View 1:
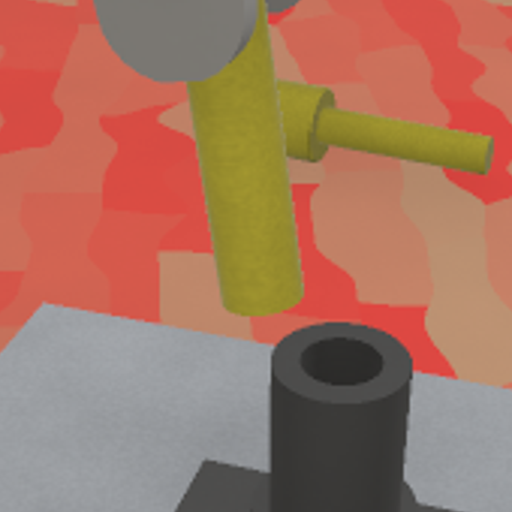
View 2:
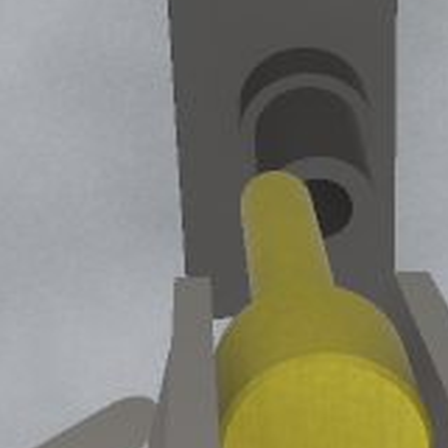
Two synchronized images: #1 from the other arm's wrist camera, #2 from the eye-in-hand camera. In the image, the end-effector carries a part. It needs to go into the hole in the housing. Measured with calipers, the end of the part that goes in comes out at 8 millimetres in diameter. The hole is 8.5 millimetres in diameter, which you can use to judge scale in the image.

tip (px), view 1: (262, 296)
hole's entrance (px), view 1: (341, 361)
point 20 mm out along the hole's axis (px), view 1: (349, 184)
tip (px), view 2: (275, 204)
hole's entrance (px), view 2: (317, 208)
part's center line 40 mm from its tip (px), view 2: (314, 398)
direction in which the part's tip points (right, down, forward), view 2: [-0.01, -0.22, 0.98]
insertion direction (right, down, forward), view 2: [0.02, -0.37, 0.93]
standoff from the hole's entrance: 9.6 mm
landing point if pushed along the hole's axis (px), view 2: (272, 162)
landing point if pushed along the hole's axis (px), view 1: (262, 378)

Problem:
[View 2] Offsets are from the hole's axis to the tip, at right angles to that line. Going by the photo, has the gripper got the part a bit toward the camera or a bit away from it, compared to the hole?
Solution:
A bit toward the camera, 7.1 mm.

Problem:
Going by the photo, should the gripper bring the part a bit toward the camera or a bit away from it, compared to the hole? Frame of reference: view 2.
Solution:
A bit away from the camera, 7.1 mm.

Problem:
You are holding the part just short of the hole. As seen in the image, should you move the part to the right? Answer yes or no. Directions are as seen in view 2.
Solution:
Yes

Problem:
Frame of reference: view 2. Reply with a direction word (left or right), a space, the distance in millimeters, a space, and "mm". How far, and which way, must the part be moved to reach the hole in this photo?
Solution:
right 4.8 mm

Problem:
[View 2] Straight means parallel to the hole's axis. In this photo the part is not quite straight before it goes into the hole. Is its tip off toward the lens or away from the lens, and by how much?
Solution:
Away from the lens, 8.5°

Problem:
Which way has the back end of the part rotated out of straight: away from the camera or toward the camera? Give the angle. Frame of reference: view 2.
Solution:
Toward the camera, 8.5°

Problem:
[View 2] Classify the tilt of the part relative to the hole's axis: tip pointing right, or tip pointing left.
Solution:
left

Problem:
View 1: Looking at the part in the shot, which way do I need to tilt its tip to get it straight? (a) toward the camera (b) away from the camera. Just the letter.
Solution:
b

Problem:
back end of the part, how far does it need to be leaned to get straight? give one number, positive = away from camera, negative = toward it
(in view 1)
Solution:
-4.4°
